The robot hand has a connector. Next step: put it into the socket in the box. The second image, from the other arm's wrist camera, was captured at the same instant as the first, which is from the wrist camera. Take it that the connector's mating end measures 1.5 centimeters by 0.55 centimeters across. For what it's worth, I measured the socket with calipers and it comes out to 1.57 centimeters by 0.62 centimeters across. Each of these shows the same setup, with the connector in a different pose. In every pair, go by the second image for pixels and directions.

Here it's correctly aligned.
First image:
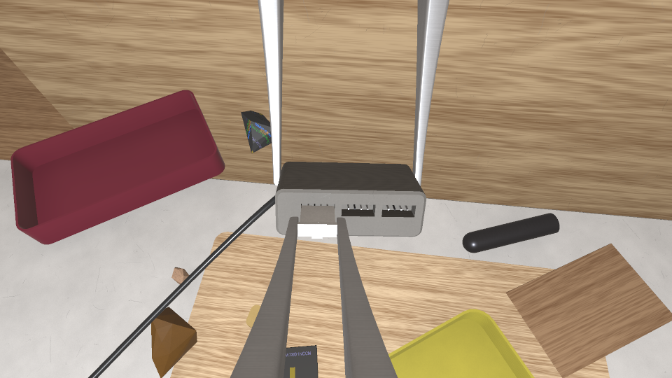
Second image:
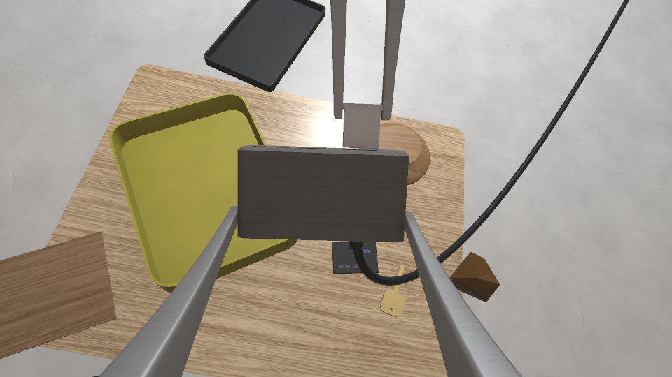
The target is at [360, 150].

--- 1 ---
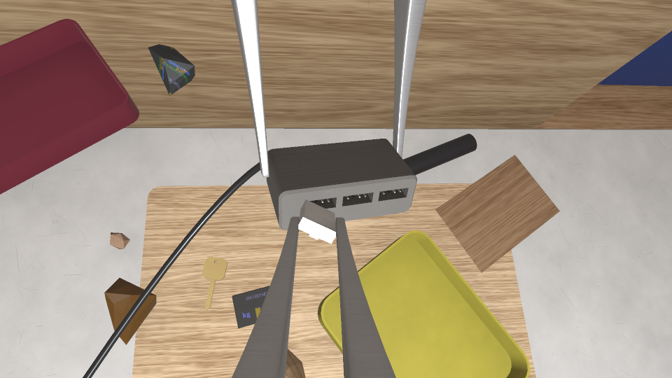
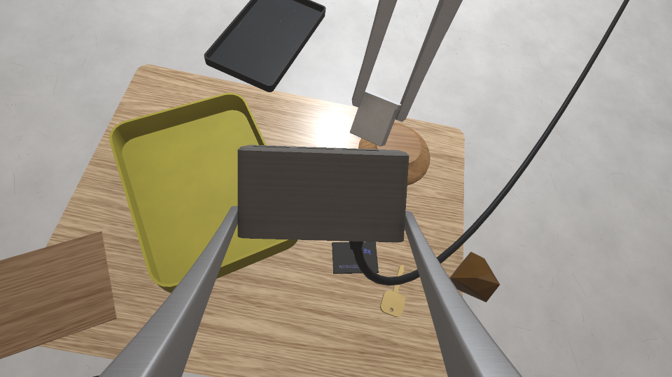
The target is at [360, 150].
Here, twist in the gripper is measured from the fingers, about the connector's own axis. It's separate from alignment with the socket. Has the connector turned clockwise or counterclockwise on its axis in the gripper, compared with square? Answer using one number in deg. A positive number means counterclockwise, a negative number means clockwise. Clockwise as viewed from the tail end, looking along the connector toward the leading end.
-27
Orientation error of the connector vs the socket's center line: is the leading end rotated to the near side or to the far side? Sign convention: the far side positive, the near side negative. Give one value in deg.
12
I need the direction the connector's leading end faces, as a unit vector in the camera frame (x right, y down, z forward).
[-0.31, 0.88, 0.36]
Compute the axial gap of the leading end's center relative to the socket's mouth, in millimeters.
5 mm

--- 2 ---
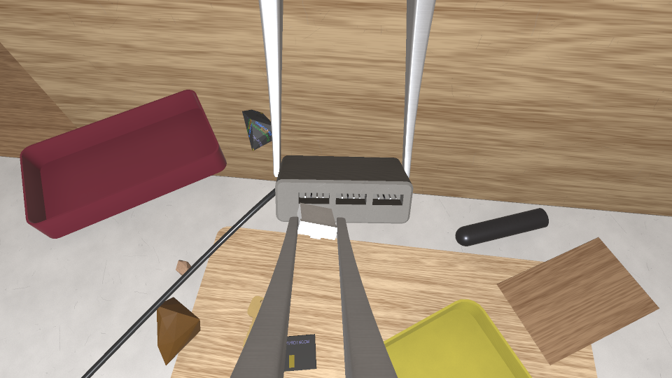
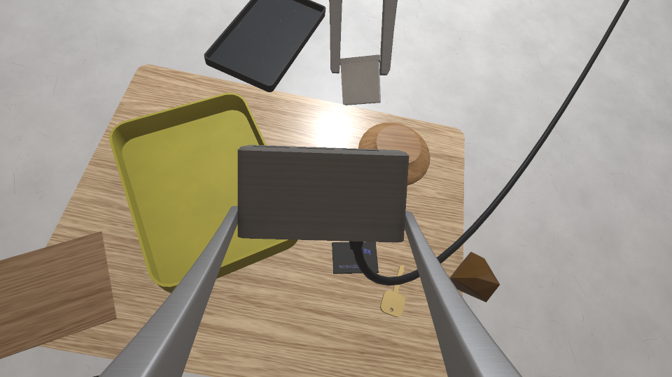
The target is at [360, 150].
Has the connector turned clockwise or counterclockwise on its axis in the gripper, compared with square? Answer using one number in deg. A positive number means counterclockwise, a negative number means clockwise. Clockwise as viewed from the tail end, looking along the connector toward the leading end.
-14
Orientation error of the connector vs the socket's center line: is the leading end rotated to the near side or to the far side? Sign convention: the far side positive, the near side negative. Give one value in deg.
0
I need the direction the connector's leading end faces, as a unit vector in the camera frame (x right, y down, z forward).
[0.06, 0.99, 0.15]
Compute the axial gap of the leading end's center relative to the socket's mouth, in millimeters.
19 mm

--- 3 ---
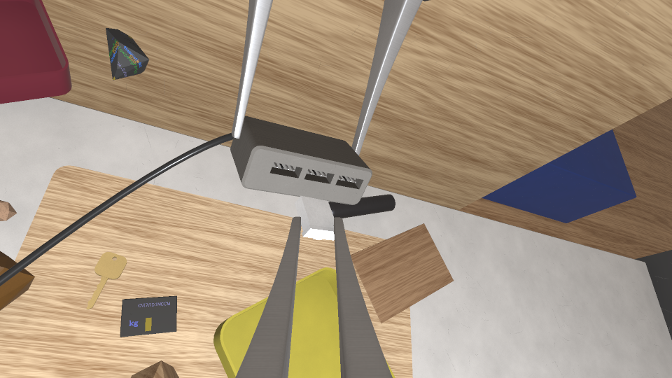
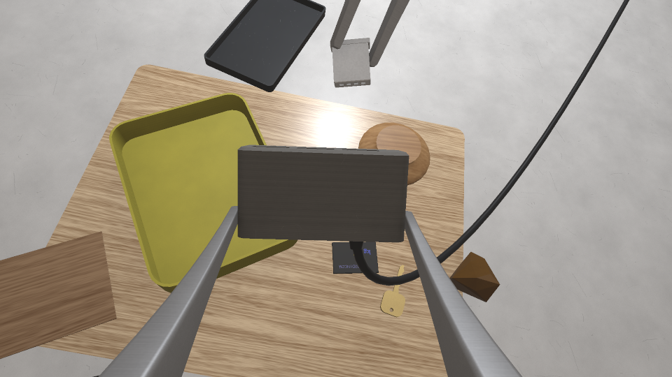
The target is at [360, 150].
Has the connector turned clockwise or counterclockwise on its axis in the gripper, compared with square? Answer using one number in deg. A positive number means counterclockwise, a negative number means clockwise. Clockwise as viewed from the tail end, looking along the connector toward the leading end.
-33
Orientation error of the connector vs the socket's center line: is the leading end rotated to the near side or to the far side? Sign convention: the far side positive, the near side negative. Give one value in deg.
-16
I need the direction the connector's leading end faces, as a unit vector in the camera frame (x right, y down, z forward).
[0.05, 0.99, -0.14]
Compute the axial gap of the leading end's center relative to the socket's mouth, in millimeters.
27 mm

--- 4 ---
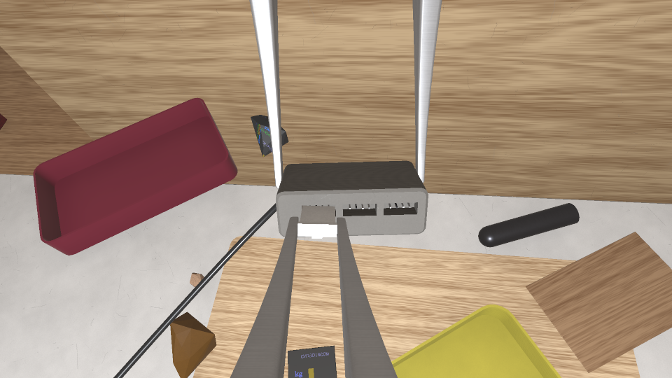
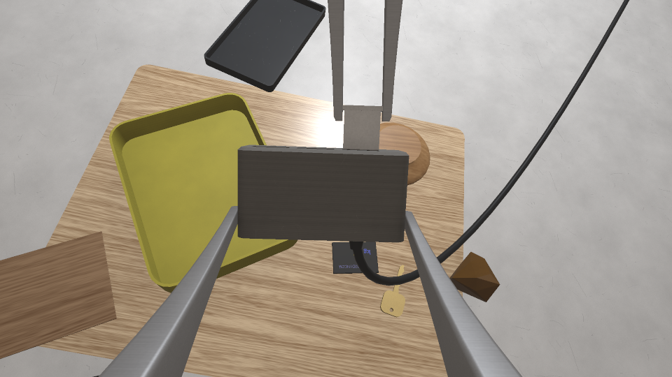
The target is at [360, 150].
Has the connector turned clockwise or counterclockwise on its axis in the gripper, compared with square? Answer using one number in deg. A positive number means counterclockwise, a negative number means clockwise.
0
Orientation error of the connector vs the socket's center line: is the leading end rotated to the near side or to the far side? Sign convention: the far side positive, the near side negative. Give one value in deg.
1
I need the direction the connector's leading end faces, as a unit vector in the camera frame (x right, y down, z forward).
[-0.03, 0.99, 0.16]
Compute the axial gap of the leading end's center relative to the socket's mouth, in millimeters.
0 mm

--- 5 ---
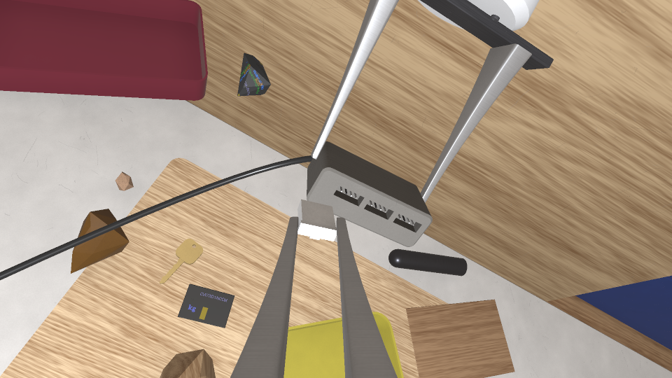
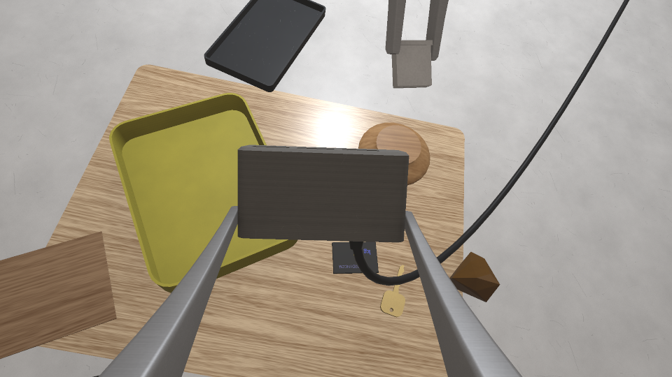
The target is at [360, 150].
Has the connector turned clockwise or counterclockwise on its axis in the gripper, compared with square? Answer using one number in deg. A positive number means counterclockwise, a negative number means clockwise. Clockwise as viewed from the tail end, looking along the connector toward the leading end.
-17
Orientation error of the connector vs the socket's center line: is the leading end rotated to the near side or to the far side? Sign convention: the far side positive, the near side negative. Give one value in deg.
-1
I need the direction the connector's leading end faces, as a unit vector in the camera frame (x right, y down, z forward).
[0.05, 0.99, 0.11]
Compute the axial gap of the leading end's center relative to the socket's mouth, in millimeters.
27 mm
